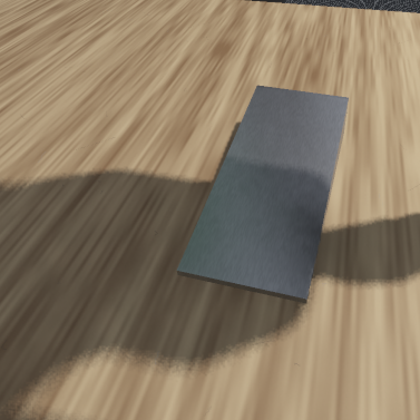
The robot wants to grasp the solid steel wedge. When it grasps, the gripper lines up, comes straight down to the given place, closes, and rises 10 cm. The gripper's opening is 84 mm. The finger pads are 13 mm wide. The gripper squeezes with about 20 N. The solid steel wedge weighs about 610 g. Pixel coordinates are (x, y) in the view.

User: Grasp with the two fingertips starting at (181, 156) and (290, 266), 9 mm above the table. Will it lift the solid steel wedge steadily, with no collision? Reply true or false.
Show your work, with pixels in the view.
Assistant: Way in: clear.
The fingers overlap it by 3 mm from their tips.
They meet a corner or a slope.
That's too steep for friction to hold.
Answer: false
